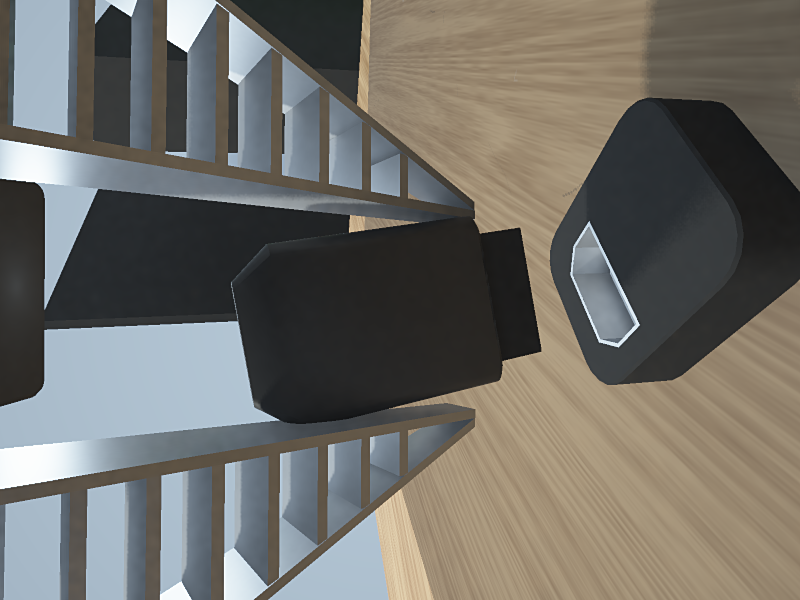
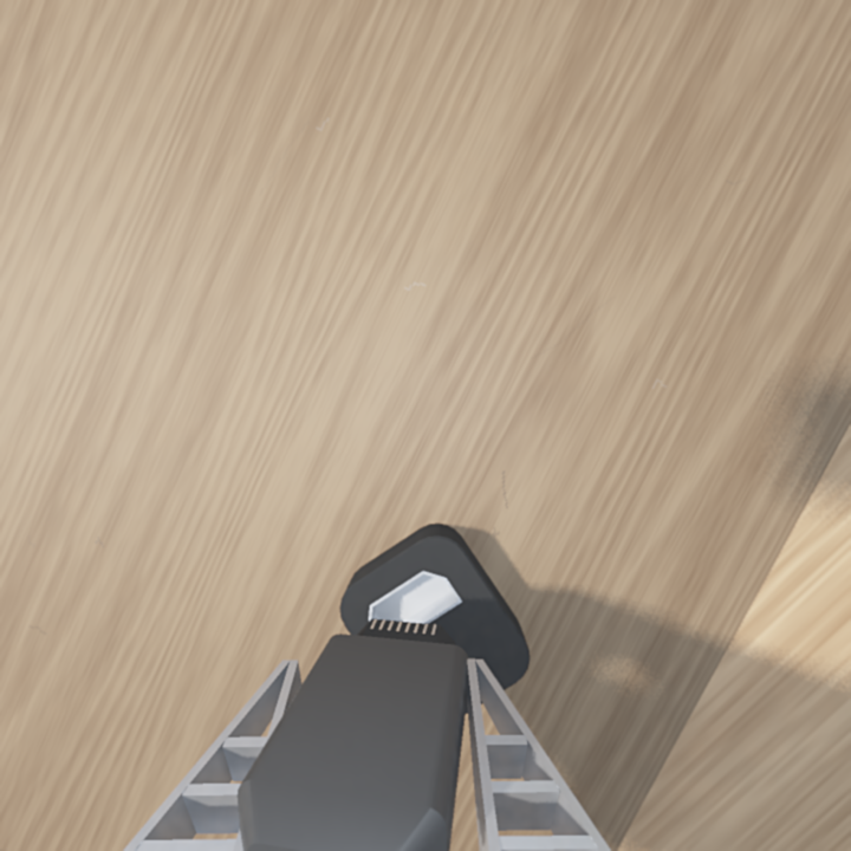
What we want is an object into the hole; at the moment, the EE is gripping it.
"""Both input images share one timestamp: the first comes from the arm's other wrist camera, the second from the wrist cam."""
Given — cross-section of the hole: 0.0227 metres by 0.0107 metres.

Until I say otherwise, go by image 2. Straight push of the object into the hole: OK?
No. Tilt the object's tail end 7 degrees right and 6 degrees closer to the camera, pivoting on its leading end. Twist it 34 degrees counterclockwise, as seen from its tail end. Then push it straight in.
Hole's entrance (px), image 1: (598, 289)
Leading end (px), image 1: (517, 290)
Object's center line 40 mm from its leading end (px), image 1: (300, 333)
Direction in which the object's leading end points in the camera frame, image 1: [0.94, -0.17, 0.31]
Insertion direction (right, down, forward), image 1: [0.98, -0.04, 0.21]
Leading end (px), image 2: (406, 641)
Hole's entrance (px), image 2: (409, 607)
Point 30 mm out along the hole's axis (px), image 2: (400, 677)
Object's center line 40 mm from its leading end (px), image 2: (346, 814)
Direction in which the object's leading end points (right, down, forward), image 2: [0.17, -0.16, 0.97]
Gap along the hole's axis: 0.0166 m
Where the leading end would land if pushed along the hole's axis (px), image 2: (410, 608)
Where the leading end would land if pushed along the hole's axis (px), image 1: (598, 288)

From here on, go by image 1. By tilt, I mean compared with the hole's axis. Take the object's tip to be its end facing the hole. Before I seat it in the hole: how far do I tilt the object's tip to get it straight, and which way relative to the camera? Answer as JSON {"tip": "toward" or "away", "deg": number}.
{"tip": "toward", "deg": 6}

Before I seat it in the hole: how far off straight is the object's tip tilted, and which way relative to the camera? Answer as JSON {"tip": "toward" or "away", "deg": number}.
{"tip": "away", "deg": 6}
